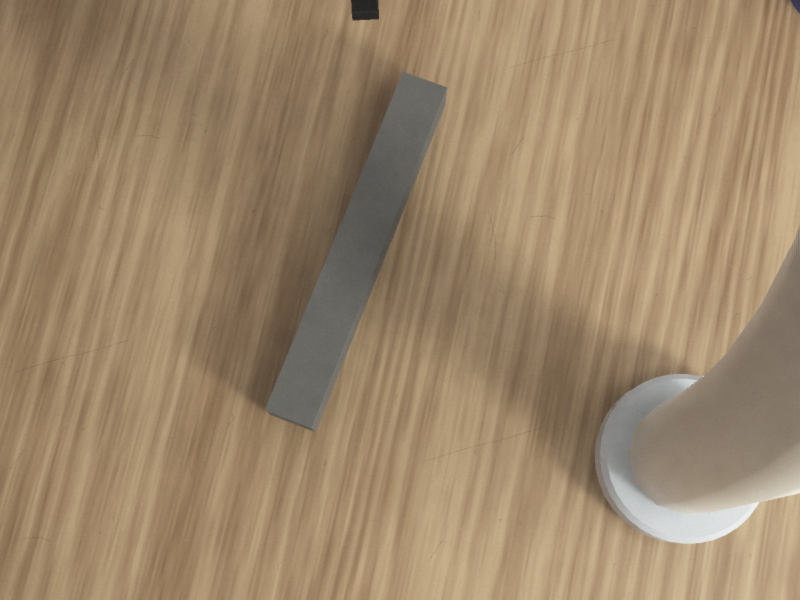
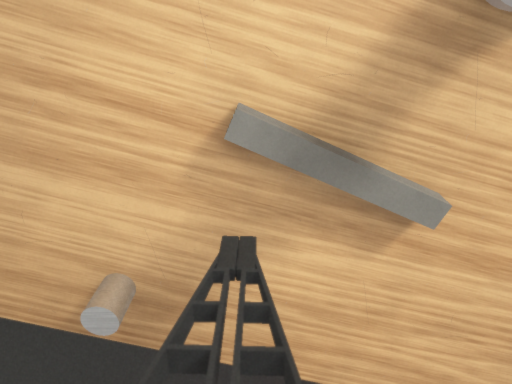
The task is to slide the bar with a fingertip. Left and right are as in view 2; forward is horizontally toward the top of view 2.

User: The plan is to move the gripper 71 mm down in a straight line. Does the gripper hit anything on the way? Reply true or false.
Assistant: false
